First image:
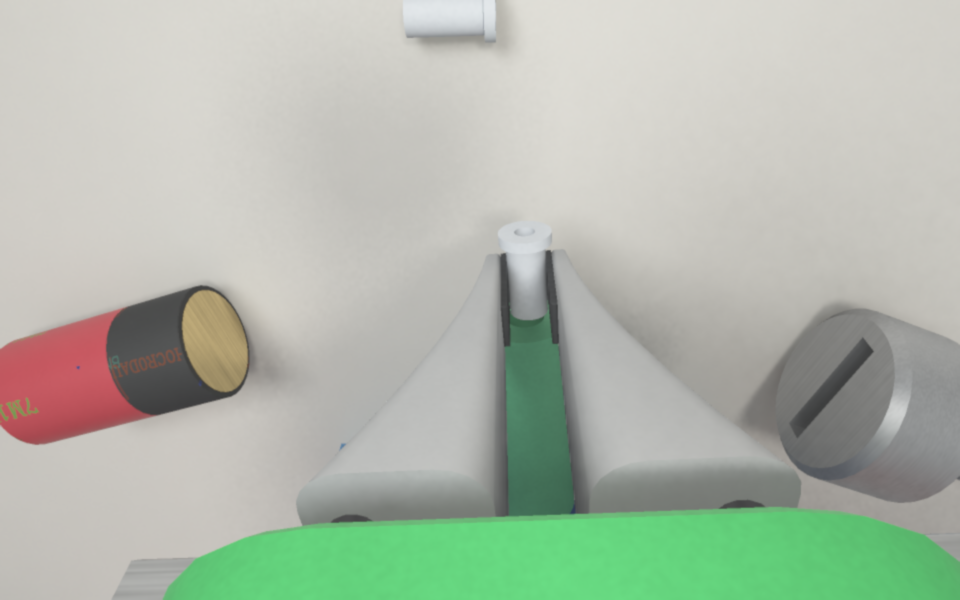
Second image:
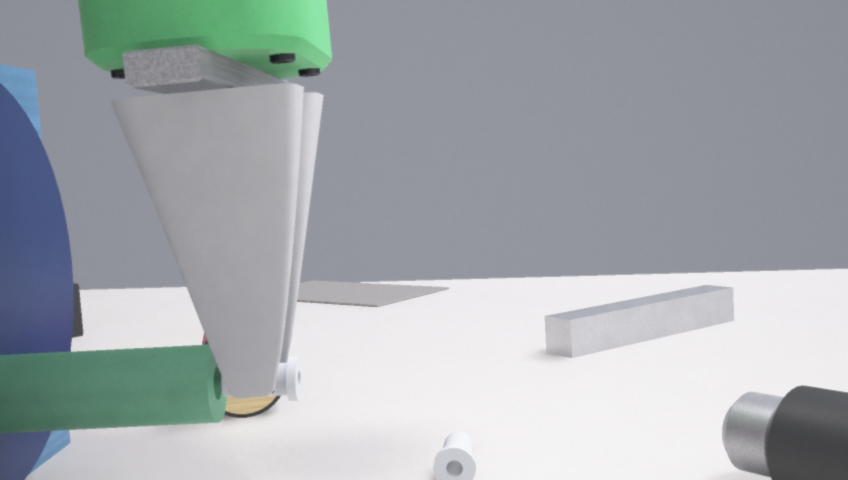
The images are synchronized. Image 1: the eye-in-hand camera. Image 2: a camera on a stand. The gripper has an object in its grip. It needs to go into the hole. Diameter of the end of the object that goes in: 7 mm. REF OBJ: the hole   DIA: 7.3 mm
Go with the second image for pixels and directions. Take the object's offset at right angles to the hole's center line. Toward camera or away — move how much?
1.0 mm away from the camera.

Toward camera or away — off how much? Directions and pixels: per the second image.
1.0 mm toward the camera.

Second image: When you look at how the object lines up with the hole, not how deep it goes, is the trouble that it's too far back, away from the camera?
No

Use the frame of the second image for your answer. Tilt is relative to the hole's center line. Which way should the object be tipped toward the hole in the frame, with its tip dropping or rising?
dropping

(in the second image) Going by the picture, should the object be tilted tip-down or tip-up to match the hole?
tip-down

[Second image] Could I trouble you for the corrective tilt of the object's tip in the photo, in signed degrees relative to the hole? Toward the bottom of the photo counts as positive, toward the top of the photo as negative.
+2°
